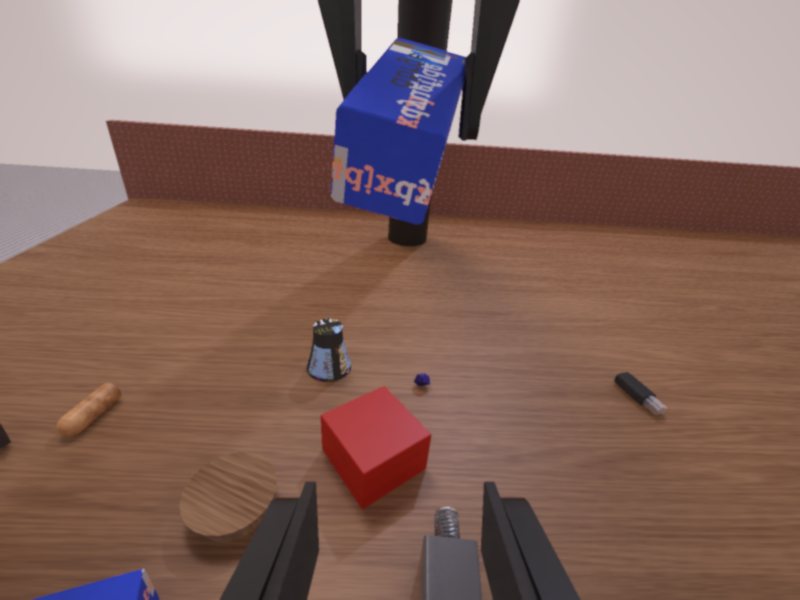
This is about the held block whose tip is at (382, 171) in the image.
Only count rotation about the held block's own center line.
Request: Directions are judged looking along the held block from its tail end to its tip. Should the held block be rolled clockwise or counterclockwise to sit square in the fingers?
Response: clockwise

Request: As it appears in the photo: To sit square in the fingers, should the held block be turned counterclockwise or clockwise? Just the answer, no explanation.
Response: counterclockwise

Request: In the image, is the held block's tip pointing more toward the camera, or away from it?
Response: toward

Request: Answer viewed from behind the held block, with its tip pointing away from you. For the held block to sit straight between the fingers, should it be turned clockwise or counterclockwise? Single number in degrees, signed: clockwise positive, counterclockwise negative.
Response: 10
